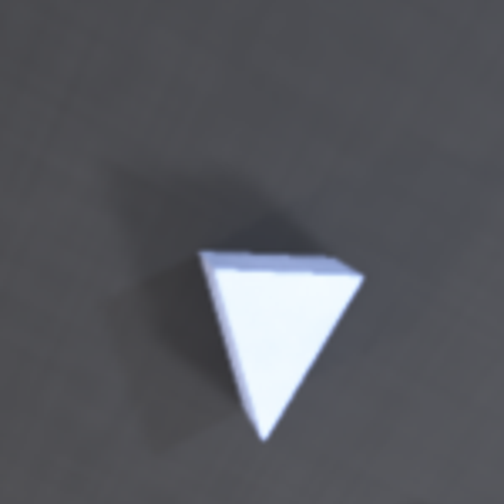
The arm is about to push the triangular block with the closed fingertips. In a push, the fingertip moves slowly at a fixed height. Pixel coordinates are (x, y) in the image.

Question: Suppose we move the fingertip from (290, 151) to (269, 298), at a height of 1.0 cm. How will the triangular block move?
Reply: It slides along with almost no turn.
